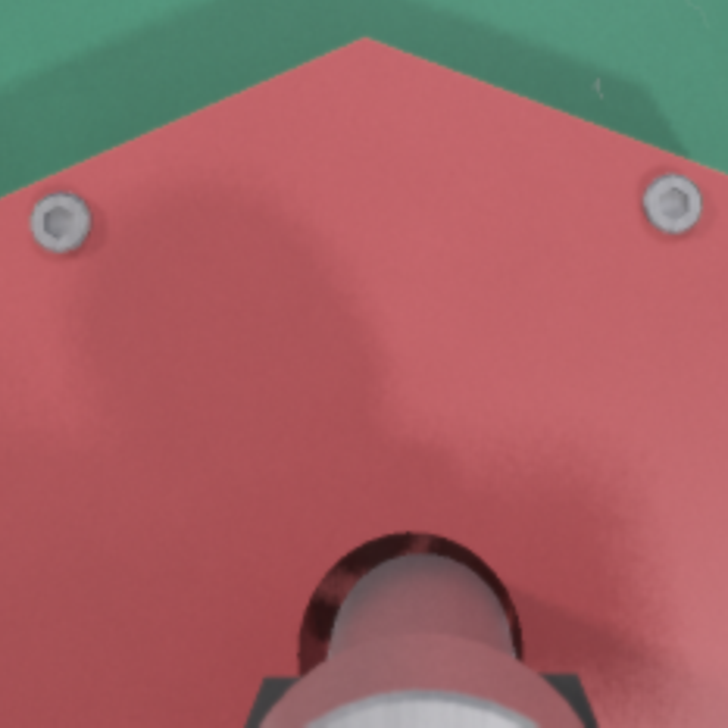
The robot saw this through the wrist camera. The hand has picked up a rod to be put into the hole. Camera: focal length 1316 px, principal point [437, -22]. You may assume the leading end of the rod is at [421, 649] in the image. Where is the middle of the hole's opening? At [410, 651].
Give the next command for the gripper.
It's lined up and straight, so guide it straight in.
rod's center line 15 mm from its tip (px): [421, 700]
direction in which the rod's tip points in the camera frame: [-0.01, 0.18, 0.98]
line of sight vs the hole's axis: 17°
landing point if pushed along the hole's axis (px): [421, 649]
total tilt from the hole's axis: 0°
